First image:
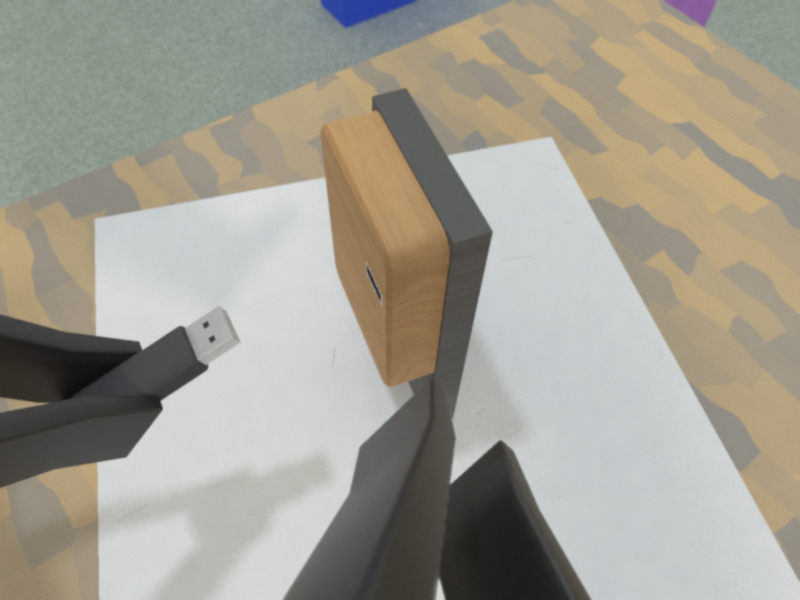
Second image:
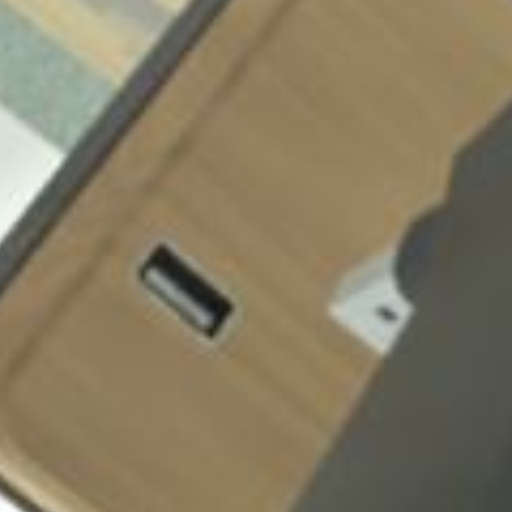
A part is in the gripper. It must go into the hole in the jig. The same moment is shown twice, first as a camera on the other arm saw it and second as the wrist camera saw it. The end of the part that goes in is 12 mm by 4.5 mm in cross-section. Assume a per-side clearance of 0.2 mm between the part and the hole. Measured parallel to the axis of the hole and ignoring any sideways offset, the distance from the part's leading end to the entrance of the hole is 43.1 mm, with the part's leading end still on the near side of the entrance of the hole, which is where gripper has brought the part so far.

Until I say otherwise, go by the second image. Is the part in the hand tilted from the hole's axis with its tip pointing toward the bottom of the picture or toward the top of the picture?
down
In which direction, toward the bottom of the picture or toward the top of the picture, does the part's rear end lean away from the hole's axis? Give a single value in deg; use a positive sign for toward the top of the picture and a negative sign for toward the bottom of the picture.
20
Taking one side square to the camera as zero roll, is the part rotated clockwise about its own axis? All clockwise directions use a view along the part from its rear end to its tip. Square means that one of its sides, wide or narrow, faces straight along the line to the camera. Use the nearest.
no
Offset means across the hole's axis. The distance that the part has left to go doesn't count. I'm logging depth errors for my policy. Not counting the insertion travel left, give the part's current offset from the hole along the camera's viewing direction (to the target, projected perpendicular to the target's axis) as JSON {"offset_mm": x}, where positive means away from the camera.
{"offset_mm": 1.1}
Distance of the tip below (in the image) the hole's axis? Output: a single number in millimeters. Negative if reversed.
0.9
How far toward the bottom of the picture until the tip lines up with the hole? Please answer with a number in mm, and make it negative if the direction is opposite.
-0.9
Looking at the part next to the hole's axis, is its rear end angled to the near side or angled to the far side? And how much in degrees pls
far side, 4°
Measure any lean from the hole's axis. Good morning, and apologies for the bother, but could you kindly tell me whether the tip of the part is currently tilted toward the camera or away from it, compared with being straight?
Toward
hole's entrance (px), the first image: (373, 283)
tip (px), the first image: (229, 323)
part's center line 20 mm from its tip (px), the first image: (171, 362)
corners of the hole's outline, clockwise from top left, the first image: (366, 263), (381, 295), (381, 304), (366, 272)
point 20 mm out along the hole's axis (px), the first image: (309, 303)
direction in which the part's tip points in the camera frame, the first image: [0.84, -0.55, -0.02]
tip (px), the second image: (382, 329)
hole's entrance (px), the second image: (186, 291)
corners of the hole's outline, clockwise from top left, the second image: (160, 240), (237, 306), (212, 342), (133, 276)
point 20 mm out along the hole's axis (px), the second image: (264, 302)
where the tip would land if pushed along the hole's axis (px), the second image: (193, 301)
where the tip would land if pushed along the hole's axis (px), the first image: (372, 279)
